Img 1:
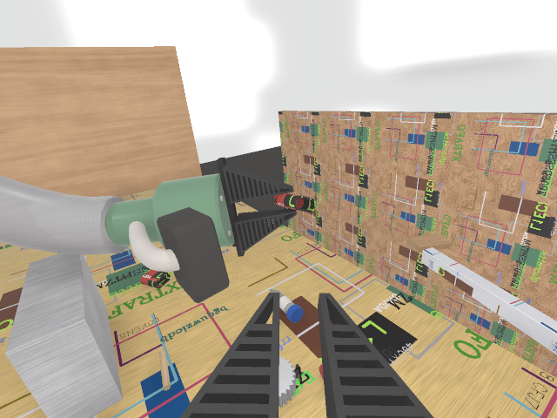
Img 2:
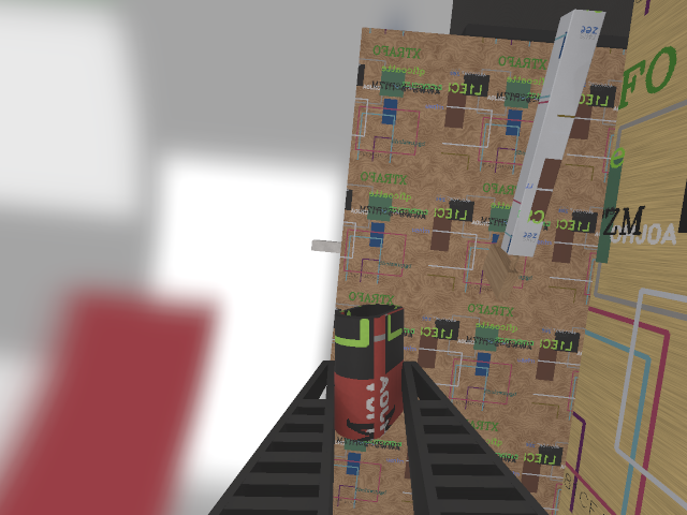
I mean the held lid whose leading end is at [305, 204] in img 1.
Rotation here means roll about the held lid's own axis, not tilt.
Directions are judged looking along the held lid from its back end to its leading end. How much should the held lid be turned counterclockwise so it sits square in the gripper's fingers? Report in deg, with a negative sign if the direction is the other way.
-27.2
